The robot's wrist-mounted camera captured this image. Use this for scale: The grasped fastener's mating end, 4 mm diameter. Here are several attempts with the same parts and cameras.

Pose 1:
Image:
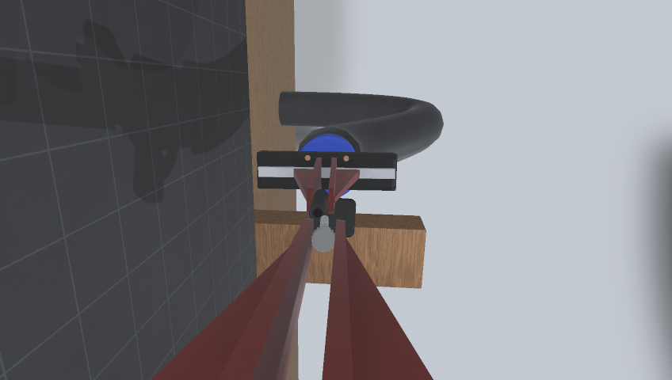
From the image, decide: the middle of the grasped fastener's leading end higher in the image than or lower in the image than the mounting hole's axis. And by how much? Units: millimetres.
0.4 mm lower
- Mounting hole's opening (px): (317, 213)
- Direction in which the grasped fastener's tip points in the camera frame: [-0.02, -0.17, 0.99]

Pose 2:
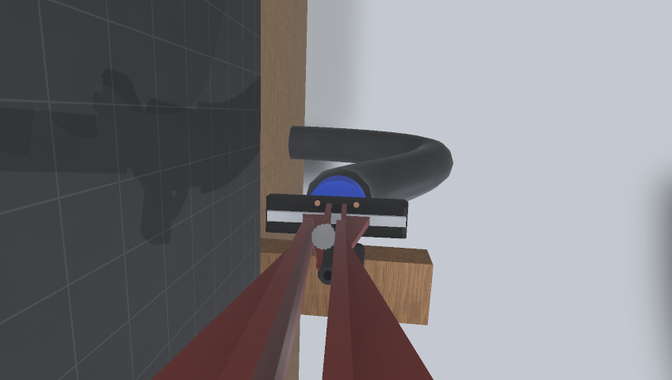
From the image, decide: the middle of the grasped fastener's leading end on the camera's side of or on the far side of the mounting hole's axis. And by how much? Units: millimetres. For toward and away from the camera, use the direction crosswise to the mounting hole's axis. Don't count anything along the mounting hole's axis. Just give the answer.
23.0 mm to the camera's side
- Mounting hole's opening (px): (328, 276)
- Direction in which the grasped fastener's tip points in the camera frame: [0.03, -0.01, 1.00]

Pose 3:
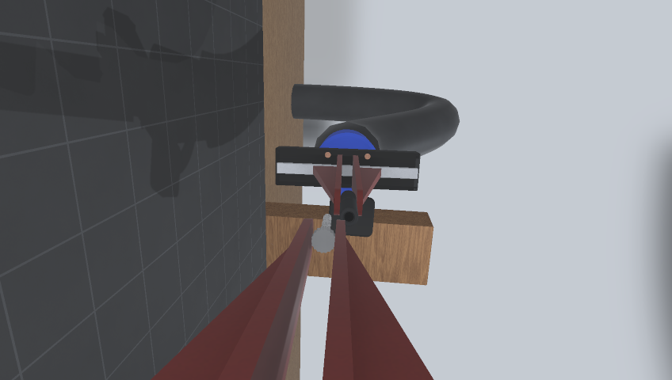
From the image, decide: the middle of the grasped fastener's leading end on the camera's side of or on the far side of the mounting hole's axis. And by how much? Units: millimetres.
0.7 mm to the far side
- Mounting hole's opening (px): (348, 217)
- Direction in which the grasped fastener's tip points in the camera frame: [0.02, -0.20, 0.98]

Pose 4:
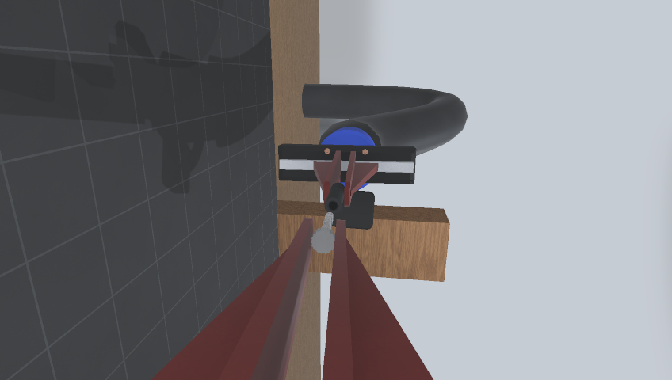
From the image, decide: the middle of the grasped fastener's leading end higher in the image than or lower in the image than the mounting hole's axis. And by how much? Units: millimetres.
0.1 mm lower
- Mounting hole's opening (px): (333, 206)
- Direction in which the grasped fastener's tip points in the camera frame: [0.06, -0.23, 0.97]

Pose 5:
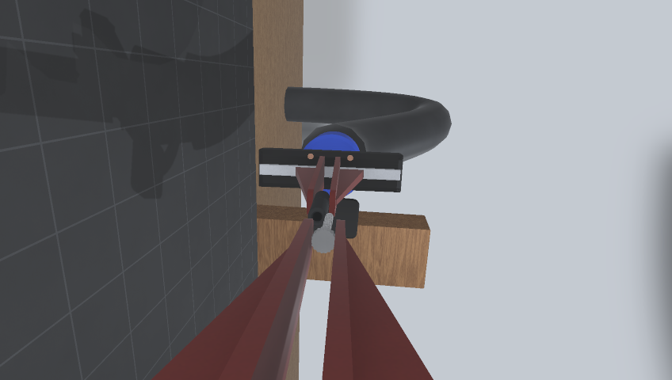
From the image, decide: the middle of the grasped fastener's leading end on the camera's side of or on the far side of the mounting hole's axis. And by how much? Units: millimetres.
1.5 mm to the camera's side
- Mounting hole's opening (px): (317, 217)
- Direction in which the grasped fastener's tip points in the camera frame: [0.05, -0.22, 0.98]

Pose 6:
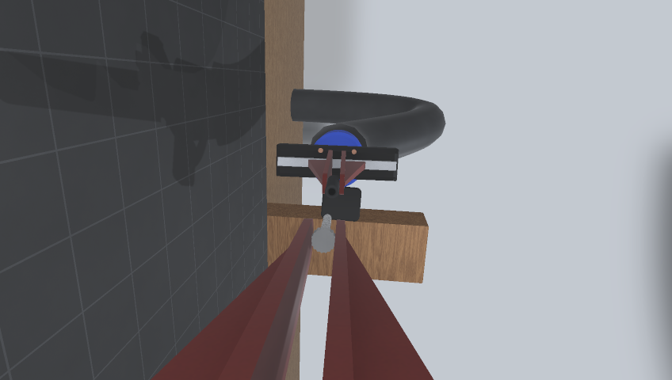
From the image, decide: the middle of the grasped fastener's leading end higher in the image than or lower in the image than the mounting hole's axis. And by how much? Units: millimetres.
0.0 mm
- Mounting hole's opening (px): (331, 192)
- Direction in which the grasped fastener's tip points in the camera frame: [0.02, -0.19, 0.98]

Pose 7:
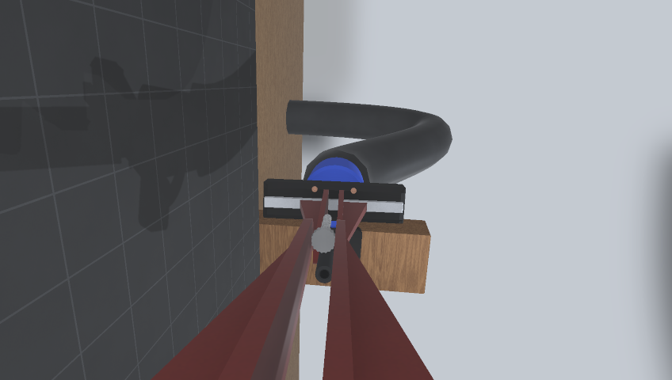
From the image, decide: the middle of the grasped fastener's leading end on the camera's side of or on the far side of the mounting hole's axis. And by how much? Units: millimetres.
28.2 mm to the camera's side
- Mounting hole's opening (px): (324, 274)
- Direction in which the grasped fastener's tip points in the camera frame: [0.02, -0.19, 0.98]

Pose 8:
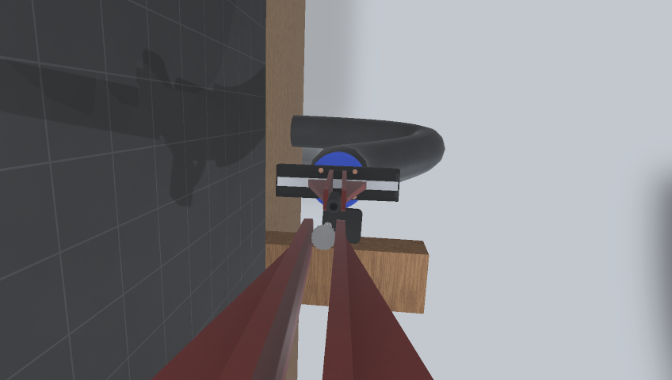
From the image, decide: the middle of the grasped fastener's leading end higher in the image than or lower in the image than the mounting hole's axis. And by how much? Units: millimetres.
0.7 mm lower
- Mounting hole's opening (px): (333, 206)
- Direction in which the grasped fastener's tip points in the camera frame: [0.03, -0.04, 1.00]
